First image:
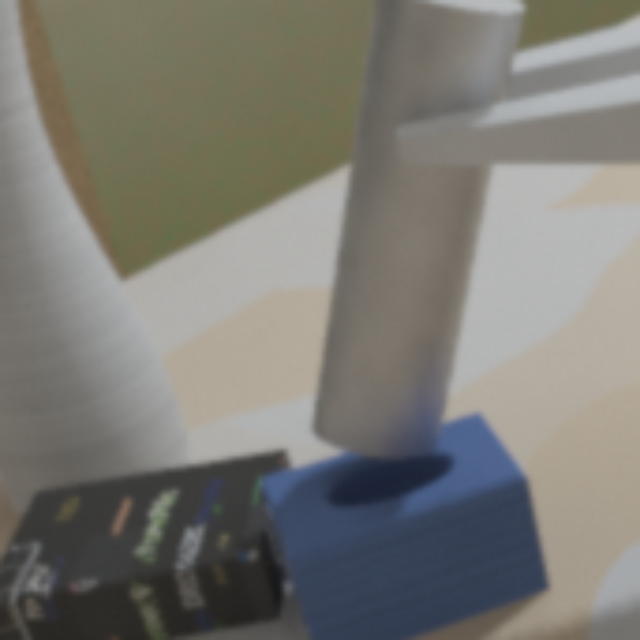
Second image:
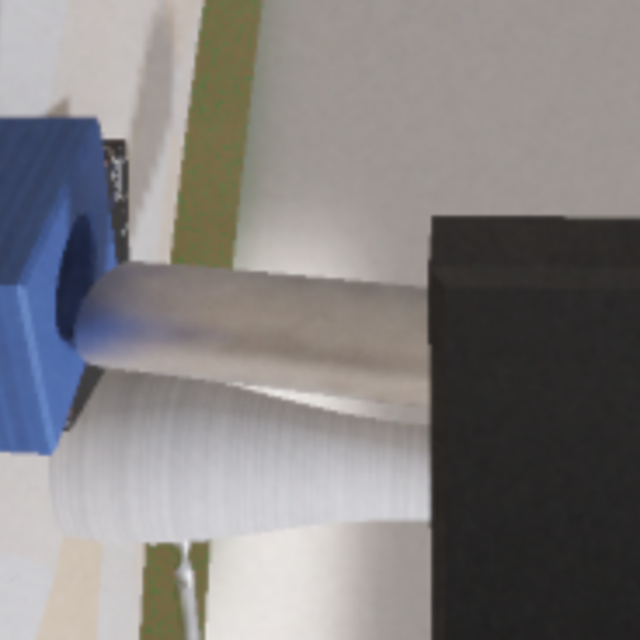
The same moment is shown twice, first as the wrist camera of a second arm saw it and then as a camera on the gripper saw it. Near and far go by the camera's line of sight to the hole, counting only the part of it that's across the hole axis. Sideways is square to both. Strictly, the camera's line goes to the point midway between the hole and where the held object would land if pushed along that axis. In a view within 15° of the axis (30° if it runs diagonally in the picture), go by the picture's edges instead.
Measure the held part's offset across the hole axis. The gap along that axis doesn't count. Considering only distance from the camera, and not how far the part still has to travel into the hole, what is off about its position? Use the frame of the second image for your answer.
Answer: It is too far from the camera
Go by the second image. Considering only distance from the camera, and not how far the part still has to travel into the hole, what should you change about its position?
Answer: Move it closer to the camera
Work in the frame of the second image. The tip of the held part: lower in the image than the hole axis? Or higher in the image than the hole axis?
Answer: lower
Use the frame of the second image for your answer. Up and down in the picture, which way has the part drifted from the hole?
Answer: Down
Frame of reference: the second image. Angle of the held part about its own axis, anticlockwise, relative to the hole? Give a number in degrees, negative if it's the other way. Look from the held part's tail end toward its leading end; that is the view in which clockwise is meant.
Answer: -16
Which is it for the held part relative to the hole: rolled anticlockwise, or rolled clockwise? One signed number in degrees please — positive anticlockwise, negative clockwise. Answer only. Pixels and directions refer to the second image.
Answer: -16
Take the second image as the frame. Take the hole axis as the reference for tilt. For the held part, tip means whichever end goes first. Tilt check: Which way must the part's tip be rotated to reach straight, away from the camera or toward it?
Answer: The tip must be rotated 21° toward the camera.
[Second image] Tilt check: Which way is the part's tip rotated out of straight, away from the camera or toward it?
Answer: The tip is rotated 21° away from the camera.
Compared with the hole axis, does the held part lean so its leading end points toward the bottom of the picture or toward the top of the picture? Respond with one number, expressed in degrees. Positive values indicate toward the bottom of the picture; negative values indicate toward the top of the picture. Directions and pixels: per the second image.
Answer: -3
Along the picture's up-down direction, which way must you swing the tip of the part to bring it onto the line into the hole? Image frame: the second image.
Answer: Downward
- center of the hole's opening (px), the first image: (389, 477)
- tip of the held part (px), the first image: (375, 435)
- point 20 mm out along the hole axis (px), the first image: (366, 385)
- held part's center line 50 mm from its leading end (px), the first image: (415, 203)
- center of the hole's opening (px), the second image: (77, 273)
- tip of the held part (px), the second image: (119, 312)
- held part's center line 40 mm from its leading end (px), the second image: (353, 338)
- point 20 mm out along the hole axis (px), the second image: (204, 278)
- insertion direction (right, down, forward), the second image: [-1.00, -0.06, -0.07]
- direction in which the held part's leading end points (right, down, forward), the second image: [-0.95, -0.13, 0.29]
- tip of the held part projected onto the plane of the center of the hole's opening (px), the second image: (82, 311)
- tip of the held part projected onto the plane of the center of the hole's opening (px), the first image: (382, 461)
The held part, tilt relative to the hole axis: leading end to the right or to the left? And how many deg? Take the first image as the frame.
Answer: left, 19°
